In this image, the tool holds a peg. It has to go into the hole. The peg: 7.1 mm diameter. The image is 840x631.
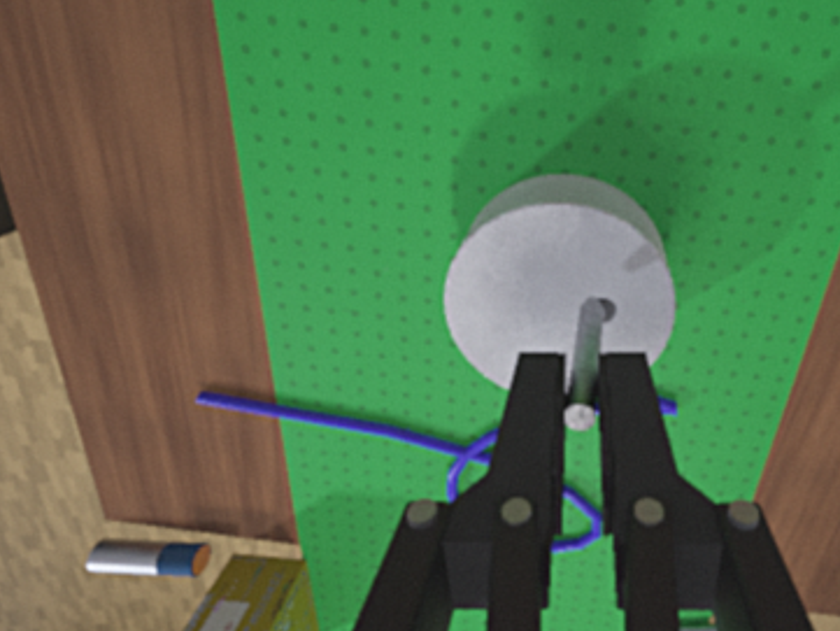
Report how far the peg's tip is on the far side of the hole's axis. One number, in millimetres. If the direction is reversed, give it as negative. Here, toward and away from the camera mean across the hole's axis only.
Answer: -7

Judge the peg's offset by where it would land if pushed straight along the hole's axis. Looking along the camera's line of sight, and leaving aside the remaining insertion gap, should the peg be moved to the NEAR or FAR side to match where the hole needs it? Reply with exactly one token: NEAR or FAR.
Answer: FAR

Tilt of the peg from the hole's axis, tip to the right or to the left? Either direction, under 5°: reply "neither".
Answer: neither

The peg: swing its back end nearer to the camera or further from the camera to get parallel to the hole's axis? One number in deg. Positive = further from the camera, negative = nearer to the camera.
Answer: 0
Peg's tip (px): [592, 303]
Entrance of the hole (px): [601, 310]
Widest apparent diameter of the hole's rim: 30 px
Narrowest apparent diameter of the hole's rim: 25 px
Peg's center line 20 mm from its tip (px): [588, 342]
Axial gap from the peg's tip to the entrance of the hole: 7 mm
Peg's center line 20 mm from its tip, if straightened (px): [592, 341]
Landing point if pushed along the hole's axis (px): [592, 291]
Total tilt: 3°
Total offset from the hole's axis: 7 mm
